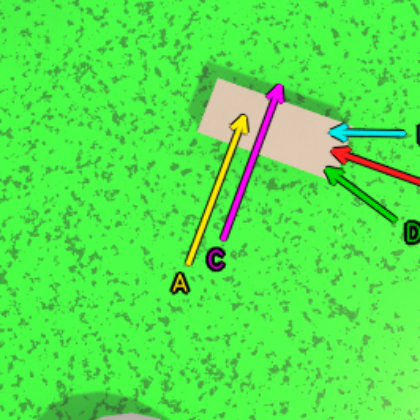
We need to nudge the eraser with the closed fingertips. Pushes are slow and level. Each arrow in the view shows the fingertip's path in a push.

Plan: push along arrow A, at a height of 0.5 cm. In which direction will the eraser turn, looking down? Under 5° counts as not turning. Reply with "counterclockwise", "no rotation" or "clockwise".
clockwise
